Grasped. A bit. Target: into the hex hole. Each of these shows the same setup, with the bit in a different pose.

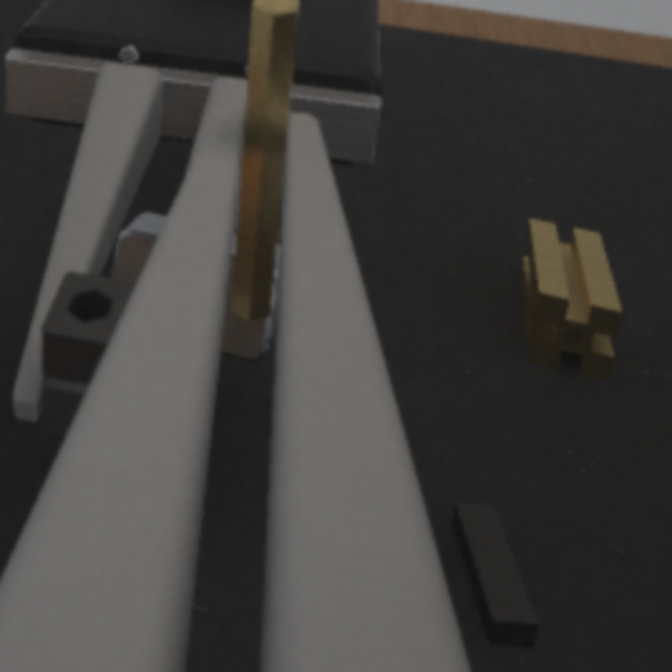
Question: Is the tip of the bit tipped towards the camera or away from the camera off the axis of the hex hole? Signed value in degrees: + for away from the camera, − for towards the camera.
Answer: 2

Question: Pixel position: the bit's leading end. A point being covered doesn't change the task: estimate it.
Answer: (251, 306)

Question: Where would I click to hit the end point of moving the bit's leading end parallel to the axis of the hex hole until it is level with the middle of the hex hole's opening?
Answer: (251, 311)

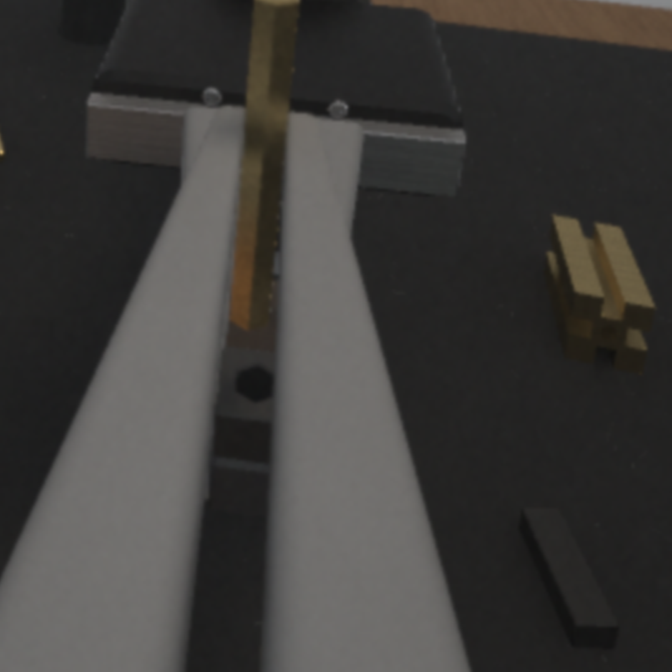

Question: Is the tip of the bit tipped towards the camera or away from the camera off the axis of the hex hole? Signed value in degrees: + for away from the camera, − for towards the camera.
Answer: -4

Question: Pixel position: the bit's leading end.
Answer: (249, 316)

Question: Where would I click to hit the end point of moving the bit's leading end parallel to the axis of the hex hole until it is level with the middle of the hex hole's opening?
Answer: (244, 380)

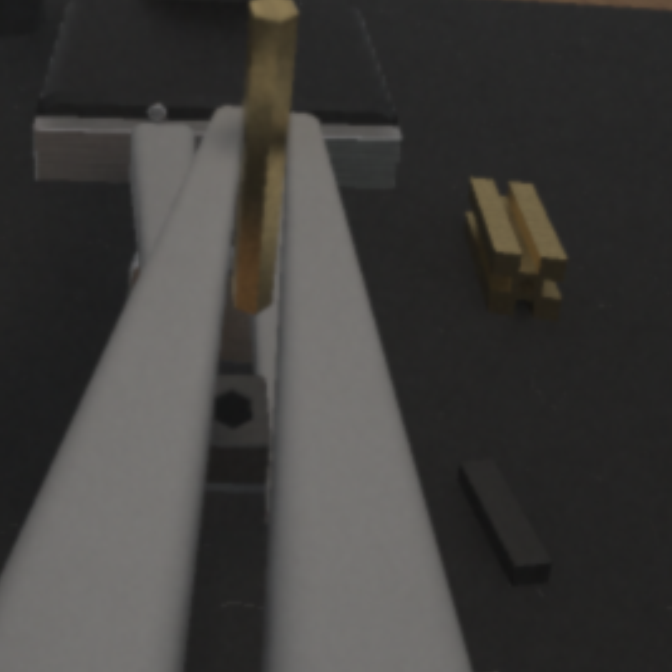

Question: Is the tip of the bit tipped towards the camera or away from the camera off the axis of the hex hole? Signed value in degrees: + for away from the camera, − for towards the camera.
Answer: 2

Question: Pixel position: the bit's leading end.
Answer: (251, 299)

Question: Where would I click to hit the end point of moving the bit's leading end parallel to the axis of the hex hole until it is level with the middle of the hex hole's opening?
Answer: (243, 399)

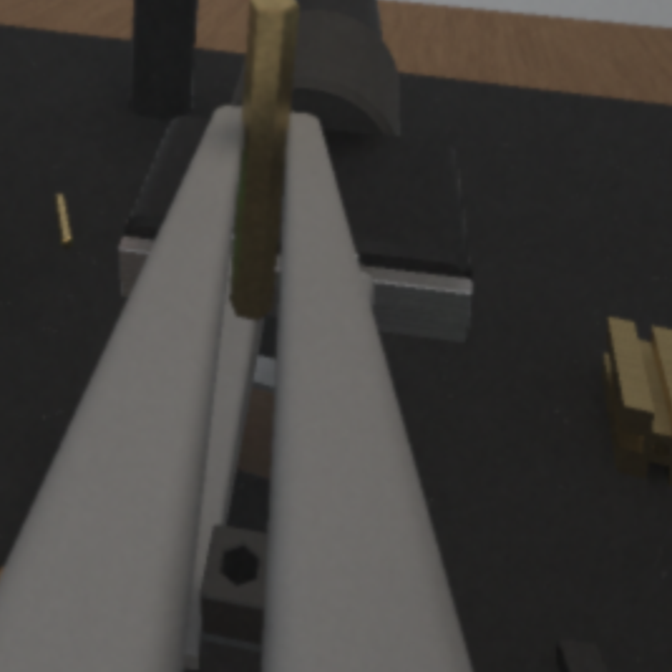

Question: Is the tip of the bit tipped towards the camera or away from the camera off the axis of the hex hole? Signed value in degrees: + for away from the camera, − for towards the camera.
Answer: 3

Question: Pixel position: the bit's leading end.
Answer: (250, 306)

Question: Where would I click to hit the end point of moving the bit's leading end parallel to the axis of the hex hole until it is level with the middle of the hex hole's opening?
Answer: (249, 565)

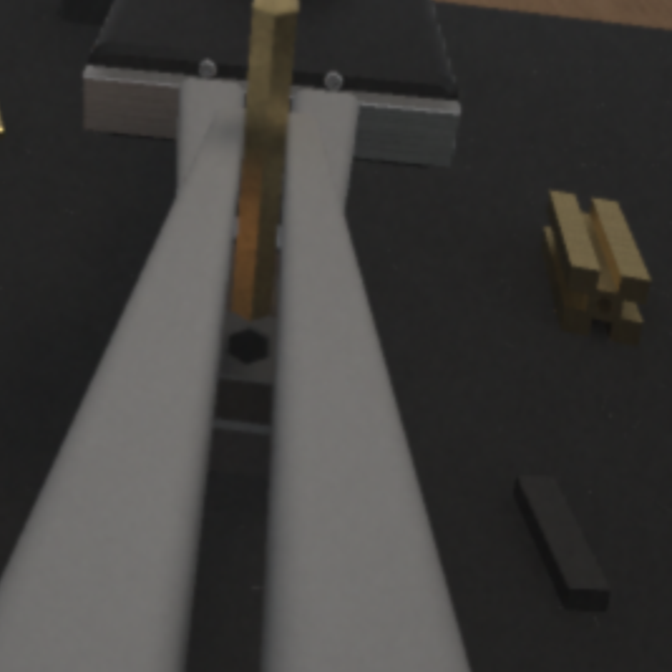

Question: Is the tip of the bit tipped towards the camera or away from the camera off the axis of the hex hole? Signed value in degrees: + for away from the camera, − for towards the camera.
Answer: 0

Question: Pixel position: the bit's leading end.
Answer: (251, 306)

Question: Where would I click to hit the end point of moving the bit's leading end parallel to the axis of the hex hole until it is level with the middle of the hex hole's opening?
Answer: (248, 344)

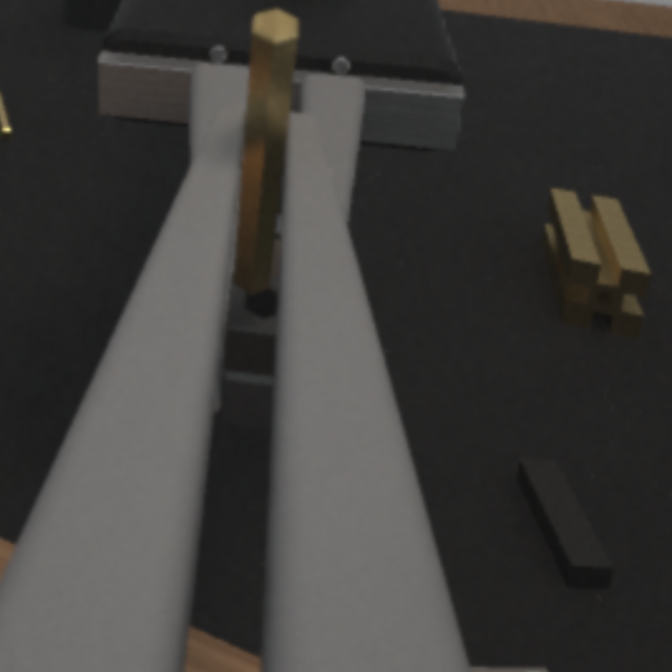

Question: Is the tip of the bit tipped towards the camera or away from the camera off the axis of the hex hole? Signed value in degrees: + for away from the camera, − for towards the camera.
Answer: 12

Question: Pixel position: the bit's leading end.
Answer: (251, 277)

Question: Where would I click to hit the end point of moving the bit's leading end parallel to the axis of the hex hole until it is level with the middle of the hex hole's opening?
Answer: (249, 306)
